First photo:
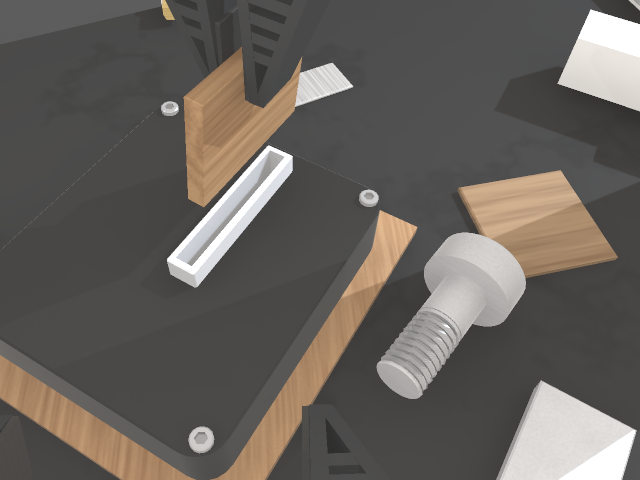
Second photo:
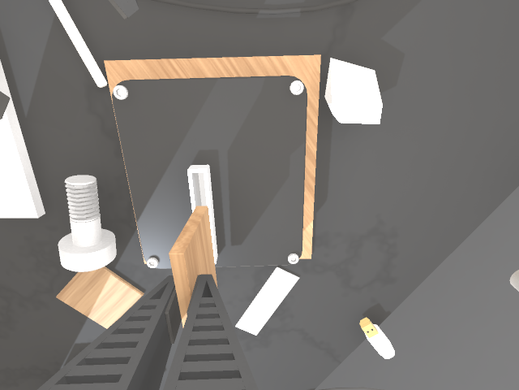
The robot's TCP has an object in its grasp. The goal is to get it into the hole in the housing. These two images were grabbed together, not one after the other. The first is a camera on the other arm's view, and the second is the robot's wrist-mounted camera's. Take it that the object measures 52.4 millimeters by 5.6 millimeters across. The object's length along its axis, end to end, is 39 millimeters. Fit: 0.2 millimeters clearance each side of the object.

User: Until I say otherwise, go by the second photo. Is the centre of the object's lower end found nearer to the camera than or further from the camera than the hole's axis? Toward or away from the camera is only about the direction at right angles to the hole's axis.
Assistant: Further

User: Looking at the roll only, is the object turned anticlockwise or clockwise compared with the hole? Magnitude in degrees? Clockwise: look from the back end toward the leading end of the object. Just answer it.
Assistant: Anticlockwise, 0.4 degrees

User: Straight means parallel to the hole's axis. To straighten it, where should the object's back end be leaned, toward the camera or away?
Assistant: It should be leaned toward the camera.

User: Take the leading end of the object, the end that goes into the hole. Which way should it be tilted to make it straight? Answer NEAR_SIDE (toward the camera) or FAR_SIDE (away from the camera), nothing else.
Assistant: FAR_SIDE

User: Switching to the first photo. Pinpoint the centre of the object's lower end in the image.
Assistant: [245, 152]

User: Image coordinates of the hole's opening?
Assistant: [233, 203]

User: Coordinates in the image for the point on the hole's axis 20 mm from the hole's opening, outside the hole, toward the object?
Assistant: [229, 160]

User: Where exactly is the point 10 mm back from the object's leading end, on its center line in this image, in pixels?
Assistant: [246, 128]

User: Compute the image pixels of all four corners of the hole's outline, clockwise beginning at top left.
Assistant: [270, 150], [284, 156], [191, 266], [175, 257]

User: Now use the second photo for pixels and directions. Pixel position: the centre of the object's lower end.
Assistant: [208, 251]

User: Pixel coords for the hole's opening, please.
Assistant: [202, 220]

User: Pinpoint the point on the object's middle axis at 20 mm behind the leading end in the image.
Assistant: [198, 276]

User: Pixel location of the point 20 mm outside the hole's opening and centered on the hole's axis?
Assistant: [195, 239]

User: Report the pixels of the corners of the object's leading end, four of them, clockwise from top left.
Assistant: [196, 205], [208, 205], [217, 290], [207, 290]

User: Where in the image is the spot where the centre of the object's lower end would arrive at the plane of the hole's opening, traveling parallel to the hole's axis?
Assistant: [210, 240]

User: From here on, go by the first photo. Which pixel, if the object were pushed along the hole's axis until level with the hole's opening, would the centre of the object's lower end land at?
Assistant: [246, 174]

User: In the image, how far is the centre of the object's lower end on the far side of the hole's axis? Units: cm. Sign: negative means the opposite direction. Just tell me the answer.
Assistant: 1.21

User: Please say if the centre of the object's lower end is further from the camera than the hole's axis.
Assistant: Yes
